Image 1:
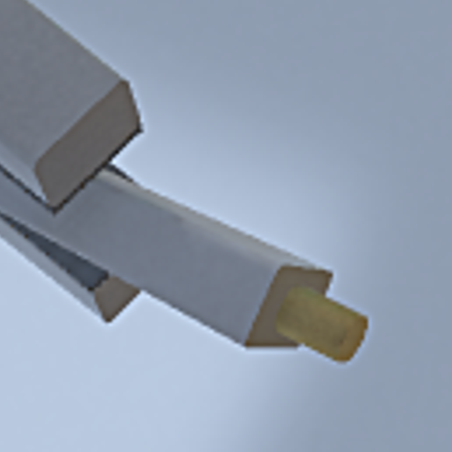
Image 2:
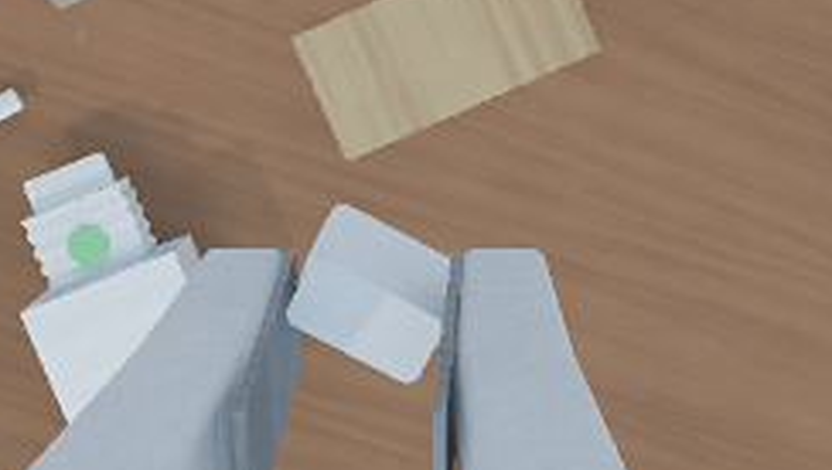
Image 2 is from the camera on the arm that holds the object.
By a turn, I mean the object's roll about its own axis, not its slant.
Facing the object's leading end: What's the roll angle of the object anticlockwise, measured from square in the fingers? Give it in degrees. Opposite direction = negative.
27.9
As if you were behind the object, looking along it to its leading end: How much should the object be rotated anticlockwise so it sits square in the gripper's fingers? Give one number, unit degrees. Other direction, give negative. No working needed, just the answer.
27.9
